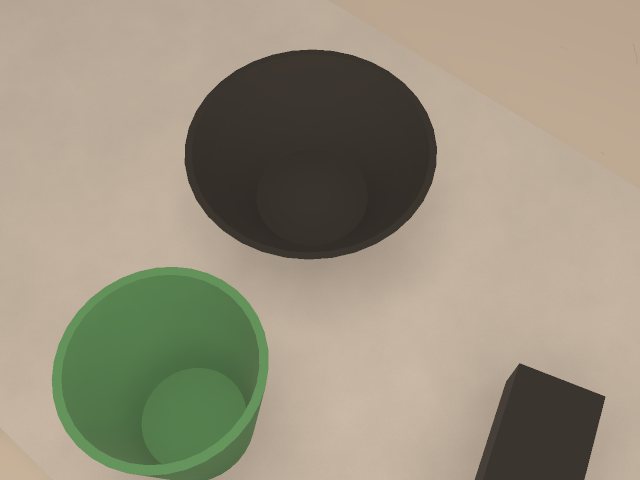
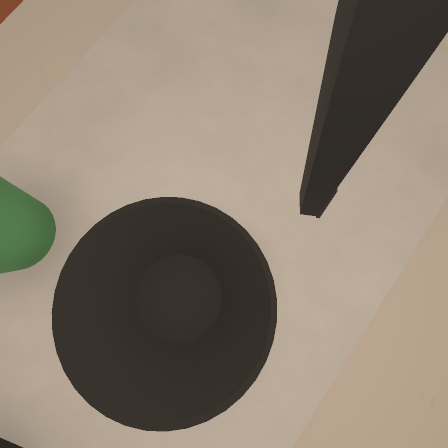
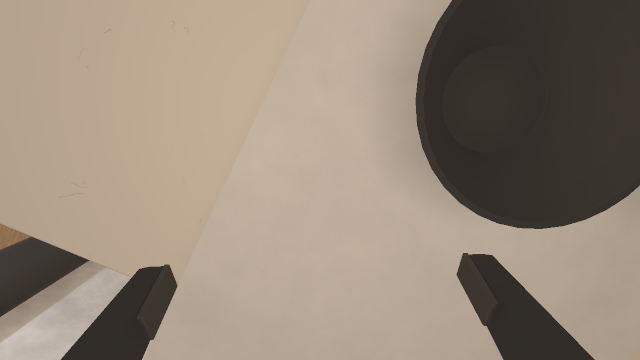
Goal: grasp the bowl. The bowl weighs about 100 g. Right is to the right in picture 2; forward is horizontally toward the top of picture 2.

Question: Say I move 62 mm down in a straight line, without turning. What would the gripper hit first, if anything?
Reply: Nothing
